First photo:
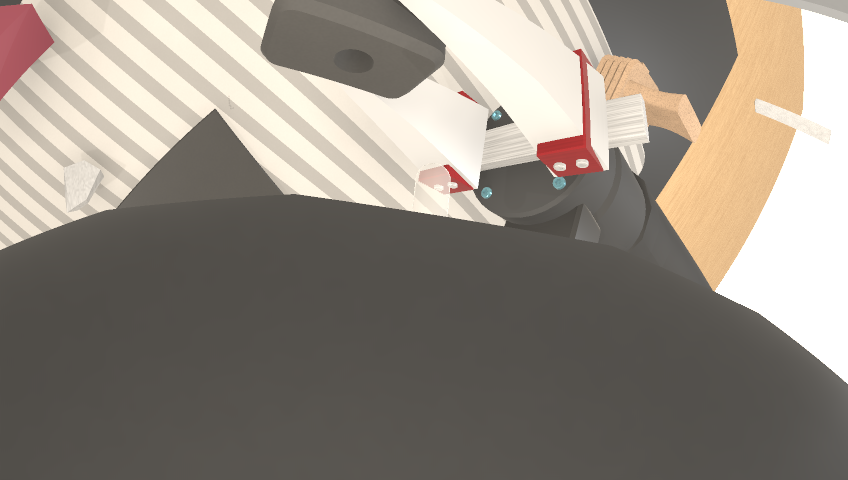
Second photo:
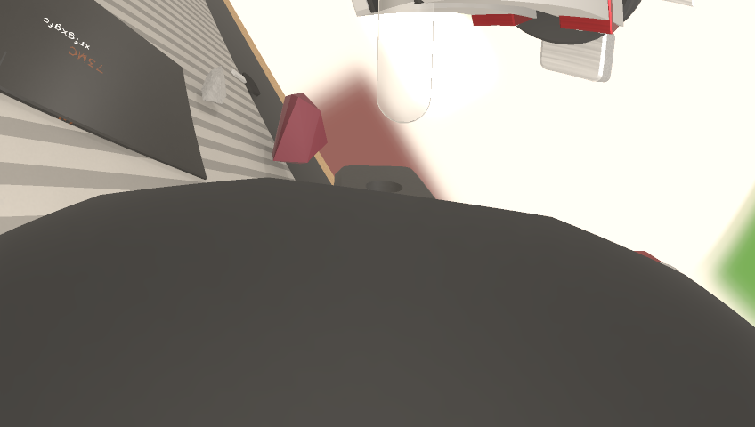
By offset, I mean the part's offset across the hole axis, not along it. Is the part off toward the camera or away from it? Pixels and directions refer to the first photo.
away
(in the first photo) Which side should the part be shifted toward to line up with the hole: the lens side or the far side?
the lens side
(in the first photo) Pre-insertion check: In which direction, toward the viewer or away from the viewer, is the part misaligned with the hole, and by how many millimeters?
Away from the viewer, 13 mm
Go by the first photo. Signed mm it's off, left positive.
-25 mm
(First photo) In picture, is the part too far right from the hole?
Yes
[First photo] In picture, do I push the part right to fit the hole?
No
